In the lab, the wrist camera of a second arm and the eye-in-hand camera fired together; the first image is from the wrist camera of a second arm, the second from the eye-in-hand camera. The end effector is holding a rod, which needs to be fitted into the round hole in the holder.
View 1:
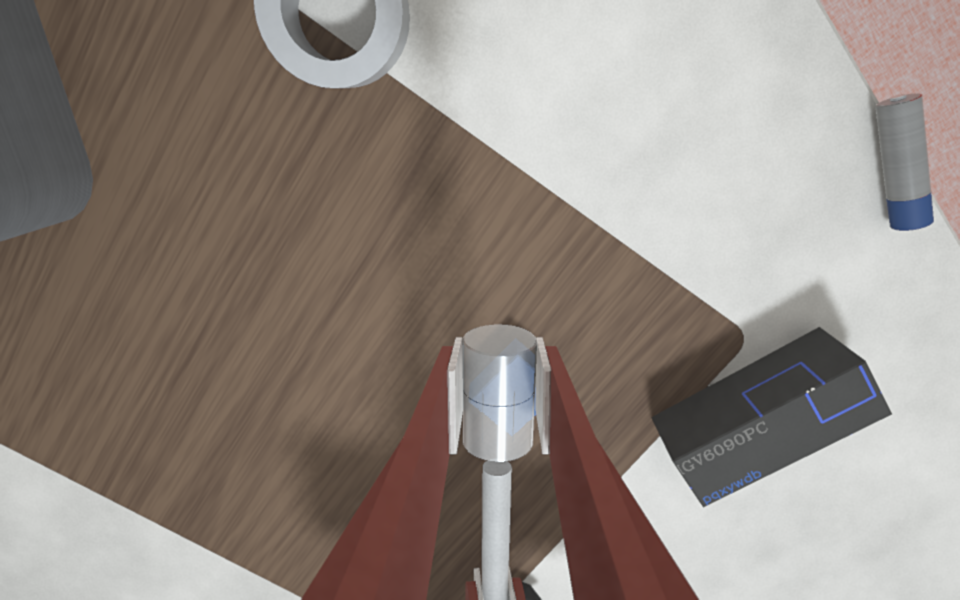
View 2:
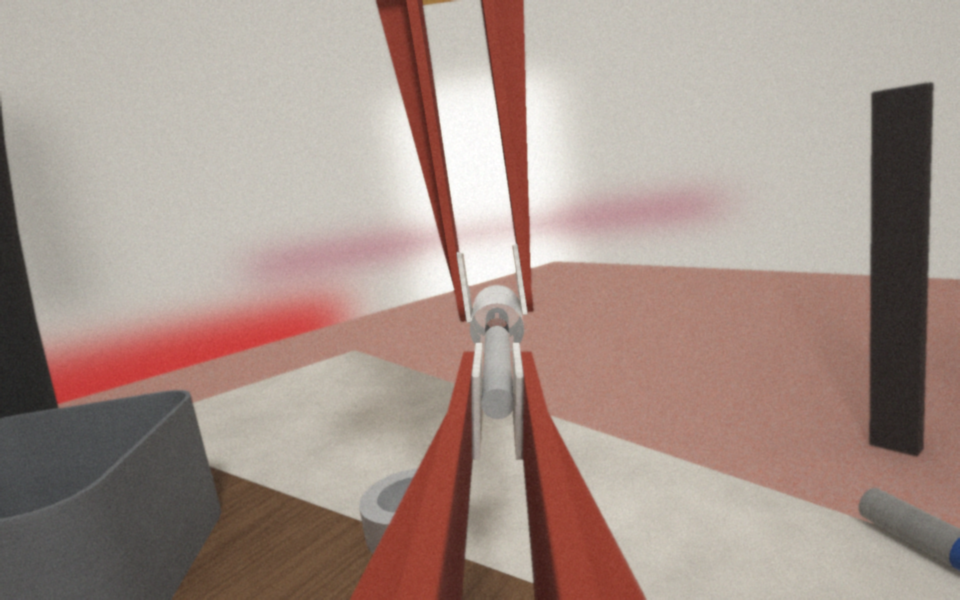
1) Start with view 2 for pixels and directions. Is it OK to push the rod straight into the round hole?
Yes. It's lined up and straight, so slide it straight in.
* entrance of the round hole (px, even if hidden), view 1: [497, 440]
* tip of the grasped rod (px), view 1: [497, 467]
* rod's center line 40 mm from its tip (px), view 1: [494, 598]
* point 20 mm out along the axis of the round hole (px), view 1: [496, 511]
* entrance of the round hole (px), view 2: [497, 329]
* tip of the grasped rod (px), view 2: [497, 337]
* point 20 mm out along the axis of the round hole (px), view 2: [497, 351]
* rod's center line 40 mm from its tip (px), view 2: [497, 392]
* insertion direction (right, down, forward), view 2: [0.03, -0.23, 0.97]
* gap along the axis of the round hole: 7.4 mm
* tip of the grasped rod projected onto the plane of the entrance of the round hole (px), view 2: [497, 330]
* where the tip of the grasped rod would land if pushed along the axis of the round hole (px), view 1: [497, 439]
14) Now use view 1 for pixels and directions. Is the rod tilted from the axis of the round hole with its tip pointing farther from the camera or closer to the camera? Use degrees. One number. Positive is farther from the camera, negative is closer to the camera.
0
